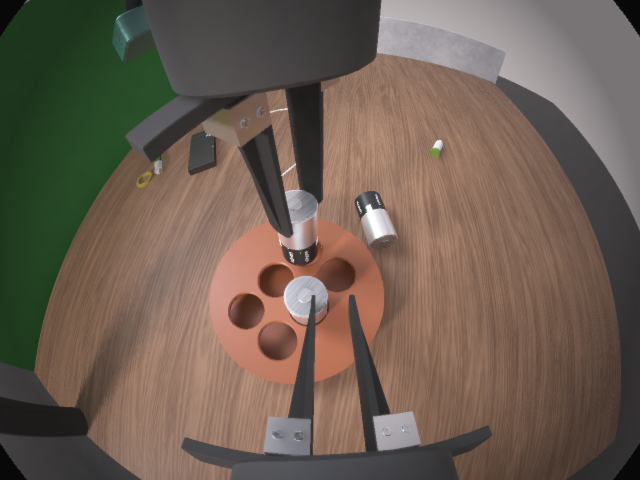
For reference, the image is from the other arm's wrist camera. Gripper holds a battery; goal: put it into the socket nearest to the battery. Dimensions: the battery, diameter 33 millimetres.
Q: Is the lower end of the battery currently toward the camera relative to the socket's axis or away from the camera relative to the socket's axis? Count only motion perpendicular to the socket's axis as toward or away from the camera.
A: toward
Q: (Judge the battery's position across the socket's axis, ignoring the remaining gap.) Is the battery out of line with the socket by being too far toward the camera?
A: Yes
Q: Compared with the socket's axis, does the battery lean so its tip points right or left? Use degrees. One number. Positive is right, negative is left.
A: -2.4
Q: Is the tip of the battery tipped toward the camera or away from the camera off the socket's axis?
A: toward
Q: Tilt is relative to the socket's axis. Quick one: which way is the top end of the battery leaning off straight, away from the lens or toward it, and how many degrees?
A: Away from the lens, 3.5°
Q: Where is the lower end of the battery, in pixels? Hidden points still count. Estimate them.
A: [300, 250]
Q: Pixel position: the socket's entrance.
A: [304, 249]
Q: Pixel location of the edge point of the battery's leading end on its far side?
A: [297, 235]
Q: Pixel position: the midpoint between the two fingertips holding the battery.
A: [297, 216]
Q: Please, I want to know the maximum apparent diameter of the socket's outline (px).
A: 35 px
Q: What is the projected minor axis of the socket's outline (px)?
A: 30 px
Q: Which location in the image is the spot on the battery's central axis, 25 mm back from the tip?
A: [298, 234]
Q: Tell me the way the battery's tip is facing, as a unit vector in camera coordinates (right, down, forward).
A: [0.00, 0.56, 0.83]
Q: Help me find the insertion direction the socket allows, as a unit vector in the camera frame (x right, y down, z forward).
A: [0.02, 0.50, 0.86]
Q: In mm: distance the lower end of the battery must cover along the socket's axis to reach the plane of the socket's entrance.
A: 11.7 mm
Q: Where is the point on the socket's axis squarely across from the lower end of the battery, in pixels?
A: [303, 243]
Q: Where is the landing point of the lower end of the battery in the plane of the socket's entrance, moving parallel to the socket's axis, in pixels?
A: [301, 255]
